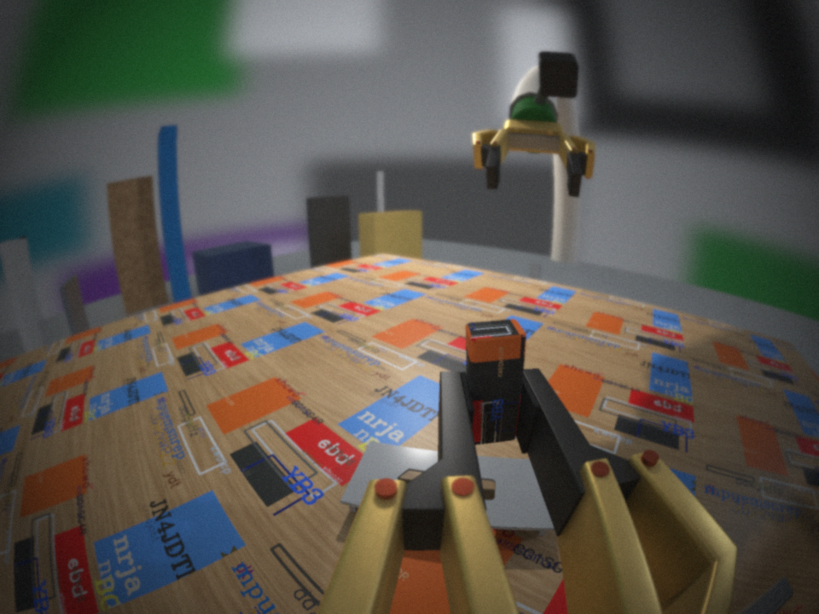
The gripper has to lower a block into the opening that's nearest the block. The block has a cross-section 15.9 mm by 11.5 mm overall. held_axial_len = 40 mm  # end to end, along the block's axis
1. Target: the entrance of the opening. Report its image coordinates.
(476, 487)
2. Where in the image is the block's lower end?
(490, 432)
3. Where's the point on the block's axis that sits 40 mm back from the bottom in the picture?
(495, 329)
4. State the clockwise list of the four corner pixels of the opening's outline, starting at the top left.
(458, 475), (495, 479), (494, 500), (455, 496)
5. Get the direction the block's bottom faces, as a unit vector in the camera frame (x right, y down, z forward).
[0.09, 0.93, 0.37]
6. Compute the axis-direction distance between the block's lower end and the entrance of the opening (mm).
42 mm
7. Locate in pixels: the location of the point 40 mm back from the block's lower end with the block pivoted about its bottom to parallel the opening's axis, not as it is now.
(505, 326)
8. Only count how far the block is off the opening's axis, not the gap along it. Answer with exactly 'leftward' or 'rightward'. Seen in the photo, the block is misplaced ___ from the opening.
rightward
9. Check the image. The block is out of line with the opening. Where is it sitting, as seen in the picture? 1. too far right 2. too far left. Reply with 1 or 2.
1
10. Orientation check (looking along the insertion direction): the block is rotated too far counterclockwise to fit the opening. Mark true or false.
True
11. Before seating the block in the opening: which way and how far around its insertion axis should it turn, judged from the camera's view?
clockwise 12°
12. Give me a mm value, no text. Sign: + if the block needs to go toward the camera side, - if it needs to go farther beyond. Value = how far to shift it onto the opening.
-9
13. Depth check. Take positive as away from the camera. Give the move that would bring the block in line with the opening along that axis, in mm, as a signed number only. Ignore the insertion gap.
+9
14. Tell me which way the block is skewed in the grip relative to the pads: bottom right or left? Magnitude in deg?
right, 5°
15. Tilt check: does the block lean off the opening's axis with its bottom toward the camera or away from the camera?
away
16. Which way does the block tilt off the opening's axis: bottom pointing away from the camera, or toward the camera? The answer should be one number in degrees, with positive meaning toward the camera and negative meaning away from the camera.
-4
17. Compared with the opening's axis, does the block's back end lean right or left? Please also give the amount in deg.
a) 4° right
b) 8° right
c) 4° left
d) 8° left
c
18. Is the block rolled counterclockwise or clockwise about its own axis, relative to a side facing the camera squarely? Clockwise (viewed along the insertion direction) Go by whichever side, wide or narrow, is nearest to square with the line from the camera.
counterclockwise
